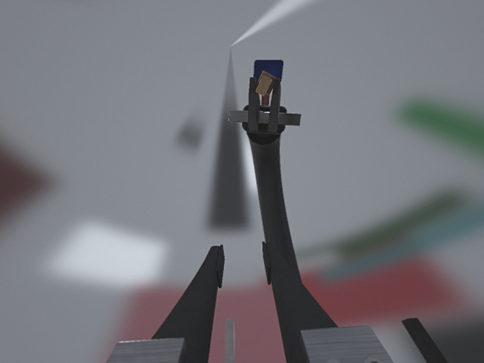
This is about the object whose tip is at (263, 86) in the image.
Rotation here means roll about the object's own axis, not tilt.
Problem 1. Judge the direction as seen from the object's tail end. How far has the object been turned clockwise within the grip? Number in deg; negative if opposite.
-24

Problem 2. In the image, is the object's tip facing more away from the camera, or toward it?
Toward

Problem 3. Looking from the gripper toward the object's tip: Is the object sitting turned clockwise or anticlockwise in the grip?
Anticlockwise

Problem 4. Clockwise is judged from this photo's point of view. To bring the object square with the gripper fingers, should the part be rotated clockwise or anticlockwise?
Anticlockwise
